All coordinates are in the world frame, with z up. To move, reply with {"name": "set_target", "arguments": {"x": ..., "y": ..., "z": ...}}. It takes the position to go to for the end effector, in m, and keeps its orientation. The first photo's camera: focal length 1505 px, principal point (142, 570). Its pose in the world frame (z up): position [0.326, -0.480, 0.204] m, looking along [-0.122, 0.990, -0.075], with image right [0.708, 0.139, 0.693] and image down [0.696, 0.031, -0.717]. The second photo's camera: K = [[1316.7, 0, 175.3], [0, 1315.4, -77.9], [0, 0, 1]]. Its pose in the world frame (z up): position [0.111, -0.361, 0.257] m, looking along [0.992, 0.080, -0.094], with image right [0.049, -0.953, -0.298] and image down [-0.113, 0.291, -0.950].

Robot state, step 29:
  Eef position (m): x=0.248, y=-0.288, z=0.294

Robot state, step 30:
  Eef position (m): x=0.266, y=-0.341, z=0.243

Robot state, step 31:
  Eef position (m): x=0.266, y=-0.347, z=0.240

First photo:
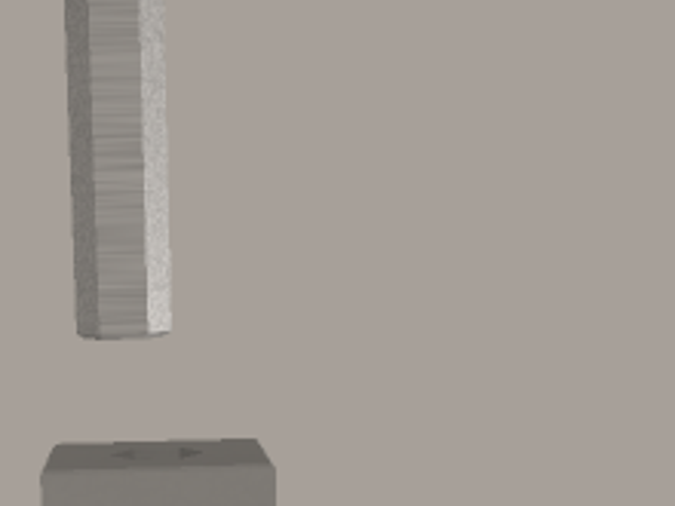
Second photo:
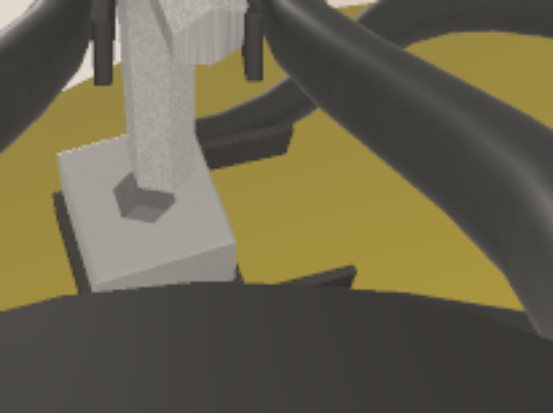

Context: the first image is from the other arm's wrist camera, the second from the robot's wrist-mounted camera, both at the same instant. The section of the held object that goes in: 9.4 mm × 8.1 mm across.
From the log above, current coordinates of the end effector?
x=0.266, y=-0.347, z=0.240
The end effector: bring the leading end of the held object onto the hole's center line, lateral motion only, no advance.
{"name": "set_target", "arguments": {"x": 0.268, "y": -0.345, "z": 0.242}}
